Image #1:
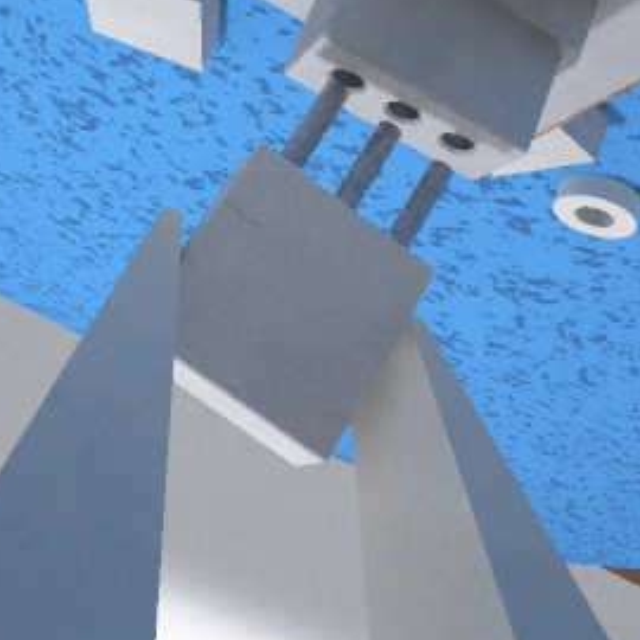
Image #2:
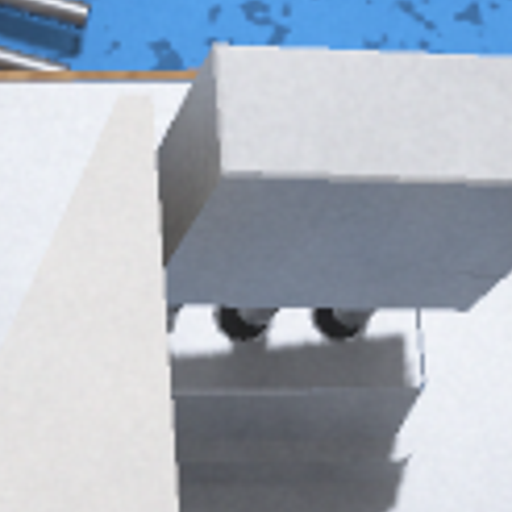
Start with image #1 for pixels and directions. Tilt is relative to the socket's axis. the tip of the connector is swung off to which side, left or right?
right

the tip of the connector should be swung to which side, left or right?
left

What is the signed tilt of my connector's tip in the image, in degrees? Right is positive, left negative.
9°

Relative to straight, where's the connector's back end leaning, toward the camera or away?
It's leaning toward the camera.

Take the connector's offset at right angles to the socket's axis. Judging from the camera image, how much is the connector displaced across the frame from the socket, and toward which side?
1 mm toward the left

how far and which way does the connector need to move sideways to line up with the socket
1 mm right

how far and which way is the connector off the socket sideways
1 mm left
